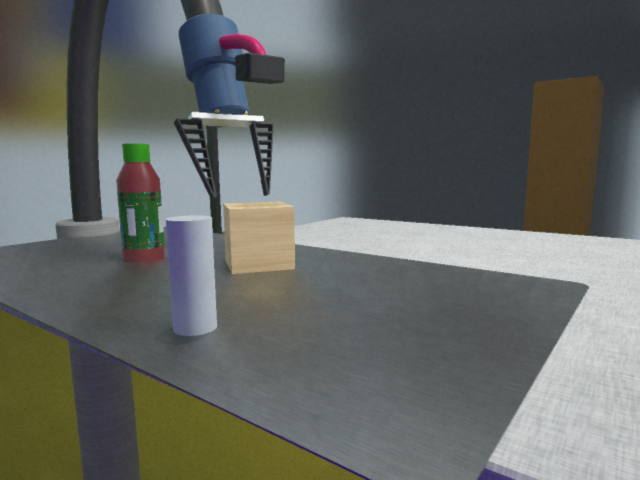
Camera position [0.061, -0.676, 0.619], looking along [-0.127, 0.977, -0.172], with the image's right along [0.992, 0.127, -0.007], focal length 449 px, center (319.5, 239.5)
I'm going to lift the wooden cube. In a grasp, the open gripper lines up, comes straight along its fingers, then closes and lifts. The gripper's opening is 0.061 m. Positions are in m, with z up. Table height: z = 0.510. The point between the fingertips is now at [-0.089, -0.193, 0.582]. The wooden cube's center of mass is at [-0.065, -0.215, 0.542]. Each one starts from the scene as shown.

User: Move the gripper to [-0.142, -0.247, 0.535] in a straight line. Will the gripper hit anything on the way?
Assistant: Yes

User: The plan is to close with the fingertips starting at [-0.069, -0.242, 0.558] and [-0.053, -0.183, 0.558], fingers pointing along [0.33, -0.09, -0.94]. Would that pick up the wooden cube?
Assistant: No

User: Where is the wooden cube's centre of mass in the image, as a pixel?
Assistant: [258, 235]

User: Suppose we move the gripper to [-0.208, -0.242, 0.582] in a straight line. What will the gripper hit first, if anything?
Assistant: The bottle

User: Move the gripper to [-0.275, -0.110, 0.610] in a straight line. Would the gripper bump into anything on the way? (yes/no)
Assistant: yes
